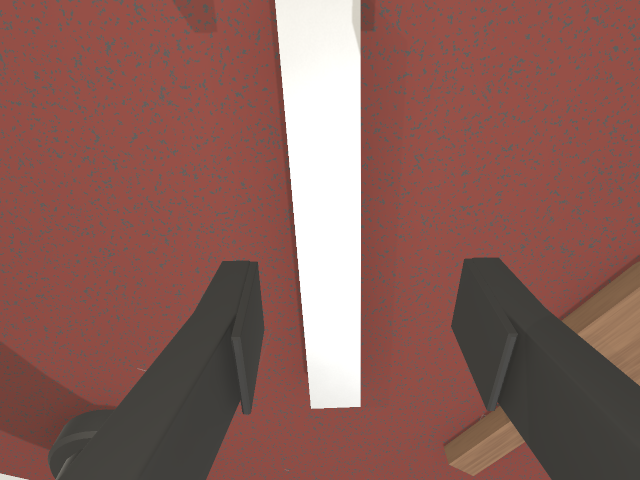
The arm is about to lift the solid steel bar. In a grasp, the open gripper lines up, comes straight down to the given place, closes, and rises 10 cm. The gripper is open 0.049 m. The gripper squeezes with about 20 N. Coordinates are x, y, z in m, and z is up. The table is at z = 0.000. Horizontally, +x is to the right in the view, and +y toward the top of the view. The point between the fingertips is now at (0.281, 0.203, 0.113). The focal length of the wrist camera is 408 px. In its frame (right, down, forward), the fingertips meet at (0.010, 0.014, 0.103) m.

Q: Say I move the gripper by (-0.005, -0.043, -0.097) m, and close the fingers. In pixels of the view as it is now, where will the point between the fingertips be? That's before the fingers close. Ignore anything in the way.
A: (328, 246)

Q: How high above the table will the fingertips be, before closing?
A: 0.015 m

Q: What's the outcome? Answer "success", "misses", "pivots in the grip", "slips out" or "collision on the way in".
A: success
